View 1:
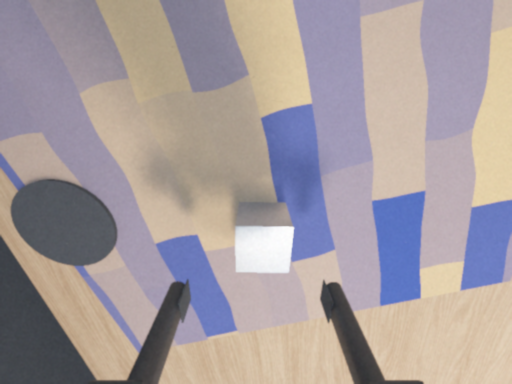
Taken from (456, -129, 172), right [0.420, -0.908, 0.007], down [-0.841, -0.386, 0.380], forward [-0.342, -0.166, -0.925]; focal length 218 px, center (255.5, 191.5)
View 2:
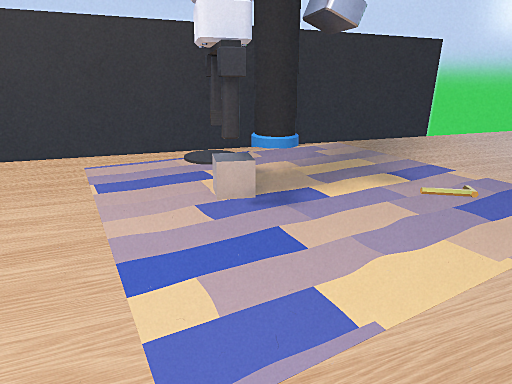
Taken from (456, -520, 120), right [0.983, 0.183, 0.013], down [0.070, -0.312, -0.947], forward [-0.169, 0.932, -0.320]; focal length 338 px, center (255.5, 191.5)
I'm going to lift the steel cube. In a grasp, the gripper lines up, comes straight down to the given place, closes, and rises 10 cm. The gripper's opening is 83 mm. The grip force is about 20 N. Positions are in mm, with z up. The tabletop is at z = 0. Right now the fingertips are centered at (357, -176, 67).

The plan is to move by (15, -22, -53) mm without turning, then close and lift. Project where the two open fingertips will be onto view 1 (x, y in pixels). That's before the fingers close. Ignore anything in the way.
(236, 235) and (334, 235)

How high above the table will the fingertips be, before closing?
14 mm

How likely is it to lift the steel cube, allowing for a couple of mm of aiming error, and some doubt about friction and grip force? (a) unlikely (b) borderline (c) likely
b

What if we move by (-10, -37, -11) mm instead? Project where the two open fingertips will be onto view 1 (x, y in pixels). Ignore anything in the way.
(238, 303) and (353, 303)

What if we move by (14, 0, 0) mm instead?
(197, 272) and (333, 273)
